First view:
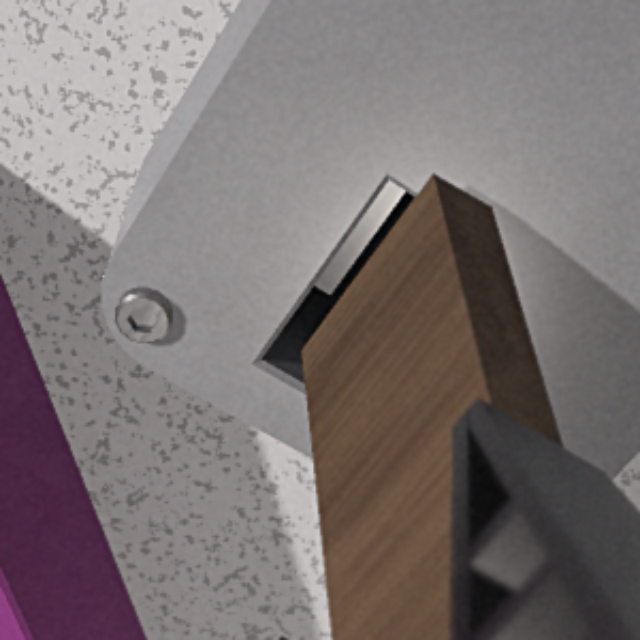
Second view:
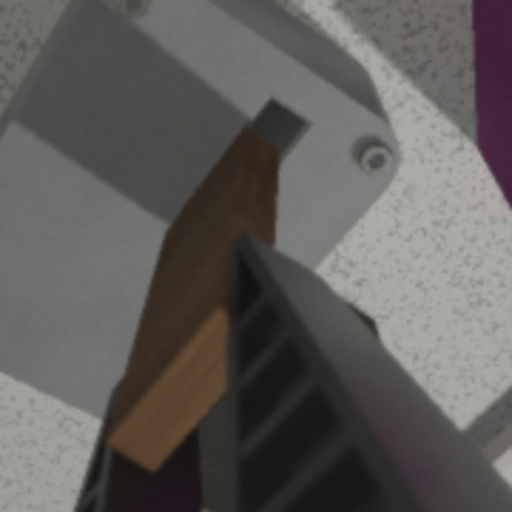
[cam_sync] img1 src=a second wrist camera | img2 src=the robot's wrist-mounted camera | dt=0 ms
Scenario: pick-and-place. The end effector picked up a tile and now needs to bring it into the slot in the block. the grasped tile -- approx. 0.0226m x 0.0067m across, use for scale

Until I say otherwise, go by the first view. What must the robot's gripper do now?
Swing the tile's tail end 6.3° left and 5.4° towards the camera, pivoting on its tip. Shift the tile 4 mm left and 3 mm away from the camera. Then push it straight in.
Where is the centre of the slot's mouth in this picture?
(354, 295)
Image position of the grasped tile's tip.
(393, 279)
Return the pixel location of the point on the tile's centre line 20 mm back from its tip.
(418, 406)
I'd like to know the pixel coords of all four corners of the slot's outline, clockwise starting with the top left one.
(388, 183), (453, 224), (322, 397), (260, 362)
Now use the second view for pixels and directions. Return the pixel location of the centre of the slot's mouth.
(245, 167)
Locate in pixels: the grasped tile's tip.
(221, 192)
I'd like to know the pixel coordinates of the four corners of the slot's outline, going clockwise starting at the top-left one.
(270, 98), (308, 123), (222, 230), (185, 208)
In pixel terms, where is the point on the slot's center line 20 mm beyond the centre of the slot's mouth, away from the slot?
(252, 232)
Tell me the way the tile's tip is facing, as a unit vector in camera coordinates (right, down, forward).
[0.09, -0.51, 0.86]
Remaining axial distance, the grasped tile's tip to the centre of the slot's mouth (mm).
3 mm
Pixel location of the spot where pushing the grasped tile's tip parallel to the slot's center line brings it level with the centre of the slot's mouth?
(220, 184)
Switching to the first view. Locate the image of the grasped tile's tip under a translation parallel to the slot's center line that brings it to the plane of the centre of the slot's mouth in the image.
(393, 267)
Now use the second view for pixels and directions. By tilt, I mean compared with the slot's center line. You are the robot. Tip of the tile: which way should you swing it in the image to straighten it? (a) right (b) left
b
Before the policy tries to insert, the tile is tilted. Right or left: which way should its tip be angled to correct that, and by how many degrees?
Left, 5.5 degrees
